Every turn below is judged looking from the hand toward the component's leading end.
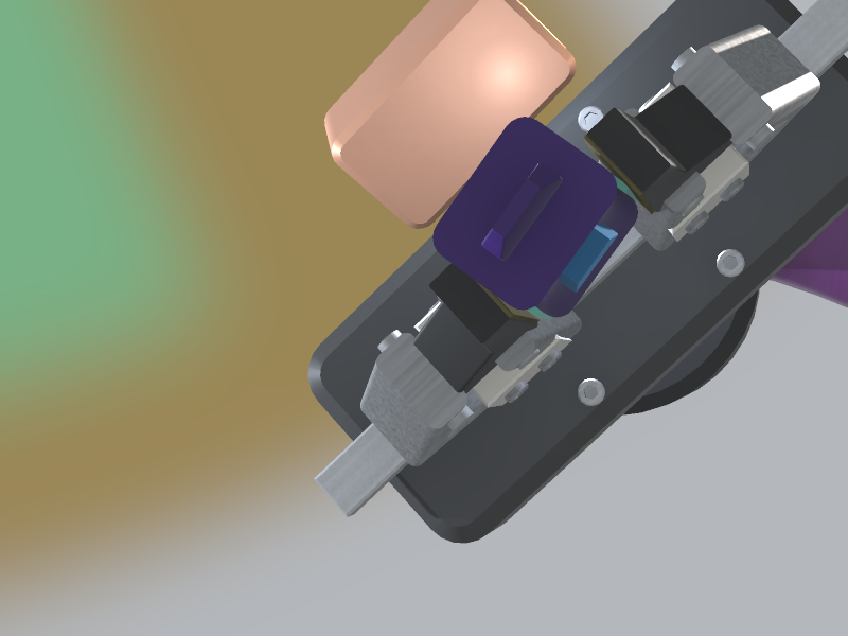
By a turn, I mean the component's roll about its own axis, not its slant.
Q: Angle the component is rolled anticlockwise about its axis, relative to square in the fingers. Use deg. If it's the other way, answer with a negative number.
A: -11

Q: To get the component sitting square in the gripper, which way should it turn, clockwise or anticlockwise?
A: anticlockwise
